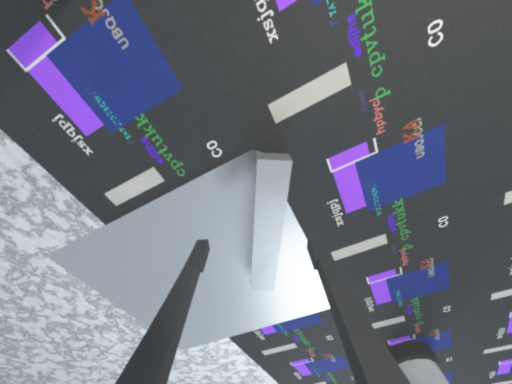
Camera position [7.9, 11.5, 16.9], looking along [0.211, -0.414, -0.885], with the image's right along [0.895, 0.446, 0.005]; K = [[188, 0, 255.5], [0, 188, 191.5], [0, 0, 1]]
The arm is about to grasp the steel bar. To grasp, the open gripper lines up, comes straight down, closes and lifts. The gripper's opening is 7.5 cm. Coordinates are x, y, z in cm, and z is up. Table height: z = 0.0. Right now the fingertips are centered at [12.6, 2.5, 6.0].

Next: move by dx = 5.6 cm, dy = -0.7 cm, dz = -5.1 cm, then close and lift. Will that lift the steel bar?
No
